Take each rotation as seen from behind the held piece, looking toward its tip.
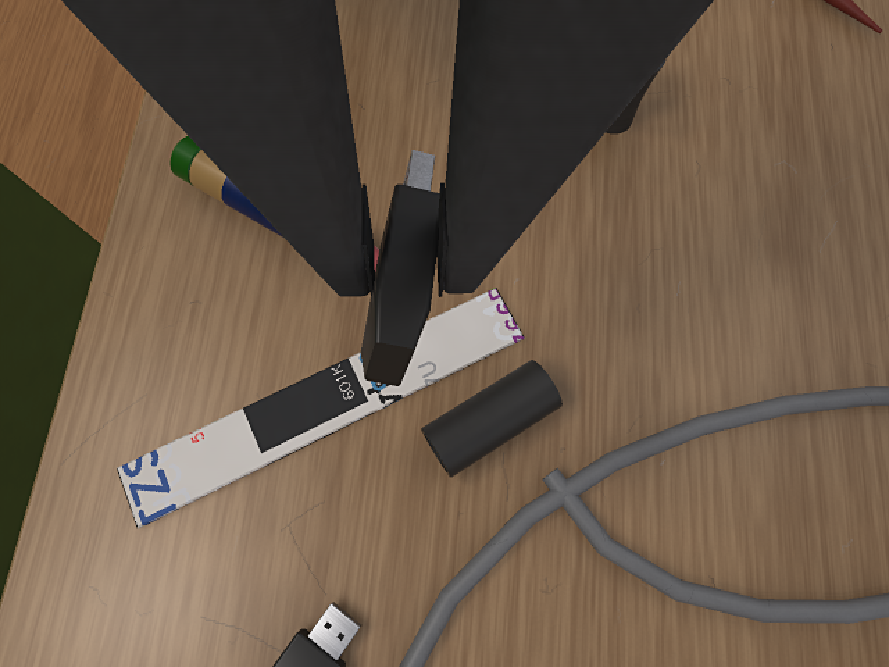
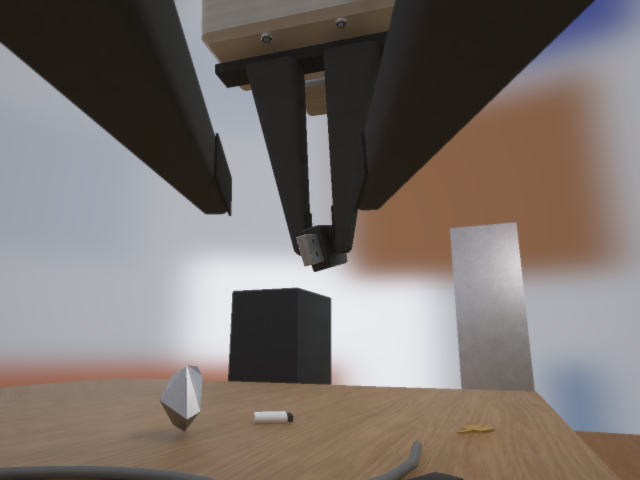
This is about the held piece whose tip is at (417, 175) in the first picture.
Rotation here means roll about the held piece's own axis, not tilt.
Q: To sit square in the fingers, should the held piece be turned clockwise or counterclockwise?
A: counterclockwise

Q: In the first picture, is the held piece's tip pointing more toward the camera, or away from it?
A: away

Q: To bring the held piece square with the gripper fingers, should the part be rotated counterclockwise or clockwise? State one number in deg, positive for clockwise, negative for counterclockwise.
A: -12
